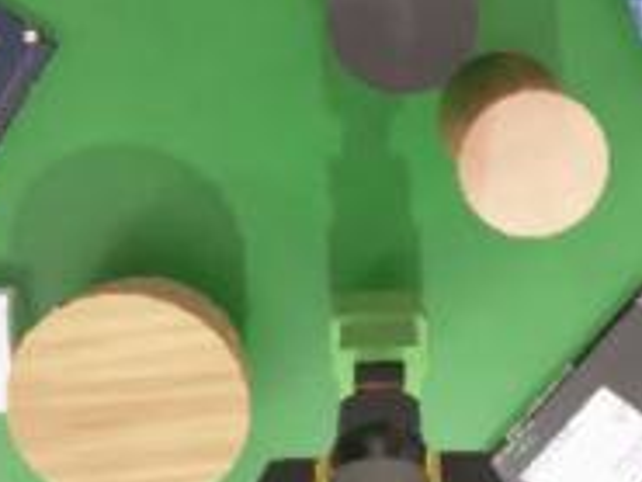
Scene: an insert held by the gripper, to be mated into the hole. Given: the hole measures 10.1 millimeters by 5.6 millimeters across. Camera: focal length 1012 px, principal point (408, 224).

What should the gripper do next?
It's lined up and straight, so push it straight in.
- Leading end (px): (379, 377)
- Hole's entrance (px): (379, 375)
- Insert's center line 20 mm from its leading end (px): (379, 424)
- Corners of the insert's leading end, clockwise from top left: (356, 367), (401, 365), (402, 386), (357, 388)
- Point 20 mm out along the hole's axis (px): (379, 422)
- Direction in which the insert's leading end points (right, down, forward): [-0.03, -0.28, 0.96]
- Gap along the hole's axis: 0.9 mm
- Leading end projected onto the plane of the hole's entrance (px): (379, 375)
